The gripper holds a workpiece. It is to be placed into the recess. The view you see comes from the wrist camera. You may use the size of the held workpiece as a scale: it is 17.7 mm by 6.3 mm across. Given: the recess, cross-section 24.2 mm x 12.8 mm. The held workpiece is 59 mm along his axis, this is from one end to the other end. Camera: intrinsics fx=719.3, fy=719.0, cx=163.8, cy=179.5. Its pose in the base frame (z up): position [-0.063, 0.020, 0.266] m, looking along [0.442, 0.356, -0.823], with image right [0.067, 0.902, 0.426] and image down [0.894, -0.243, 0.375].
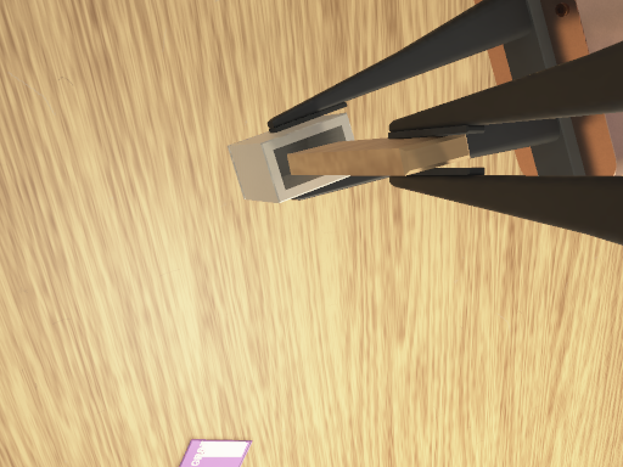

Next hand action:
Turn the workpiece 6° counterclockwise, as seen from its back end. Then guide it straight in.

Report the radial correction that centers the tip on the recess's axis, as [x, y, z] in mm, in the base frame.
[-0.1, 0.8, 0.0]

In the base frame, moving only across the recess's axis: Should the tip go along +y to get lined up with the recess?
Yes

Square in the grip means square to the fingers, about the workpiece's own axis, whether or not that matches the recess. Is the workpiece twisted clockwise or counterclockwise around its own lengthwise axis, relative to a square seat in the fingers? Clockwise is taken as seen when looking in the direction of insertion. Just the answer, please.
Counterclockwise

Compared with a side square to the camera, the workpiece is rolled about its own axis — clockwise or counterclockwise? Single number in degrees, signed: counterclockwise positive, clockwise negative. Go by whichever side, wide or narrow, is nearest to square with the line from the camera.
+11

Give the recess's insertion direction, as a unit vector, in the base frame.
[0.39, 0.10, -0.92]
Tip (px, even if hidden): [313, 158]
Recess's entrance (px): [313, 157]
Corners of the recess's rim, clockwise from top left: [273, 149], [341, 125], [353, 164], [285, 190]
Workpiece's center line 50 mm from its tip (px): [414, 154]
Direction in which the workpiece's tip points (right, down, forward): [-0.27, -0.01, 0.96]
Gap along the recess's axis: 1 mm
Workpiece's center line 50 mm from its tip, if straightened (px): [414, 155]
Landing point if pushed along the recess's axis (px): [311, 158]
